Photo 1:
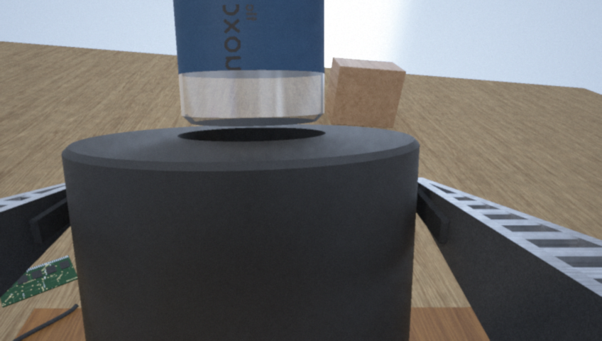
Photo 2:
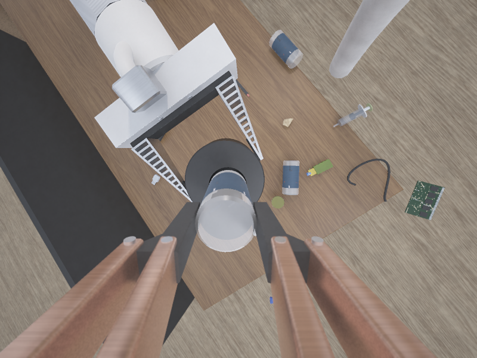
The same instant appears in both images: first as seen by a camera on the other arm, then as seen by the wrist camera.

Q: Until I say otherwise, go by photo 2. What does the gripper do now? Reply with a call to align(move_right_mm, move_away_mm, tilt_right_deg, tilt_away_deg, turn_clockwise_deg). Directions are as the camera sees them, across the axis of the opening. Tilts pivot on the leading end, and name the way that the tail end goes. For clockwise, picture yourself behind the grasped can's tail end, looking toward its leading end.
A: align(-0.4, -1.2, 0, 0, 0)
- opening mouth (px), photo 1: (253, 133)
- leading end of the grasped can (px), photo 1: (254, 121)
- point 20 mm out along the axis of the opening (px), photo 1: (250, 52)
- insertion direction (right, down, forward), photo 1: [0.01, 0.98, 0.19]
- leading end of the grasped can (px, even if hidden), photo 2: (228, 187)
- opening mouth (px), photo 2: (227, 185)
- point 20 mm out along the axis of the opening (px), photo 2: (227, 192)
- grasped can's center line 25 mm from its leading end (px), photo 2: (227, 196)
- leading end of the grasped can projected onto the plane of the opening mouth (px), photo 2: (228, 187)
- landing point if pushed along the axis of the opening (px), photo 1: (255, 132)
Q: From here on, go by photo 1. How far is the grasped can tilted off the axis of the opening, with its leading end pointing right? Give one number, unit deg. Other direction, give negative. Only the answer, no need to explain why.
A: 0
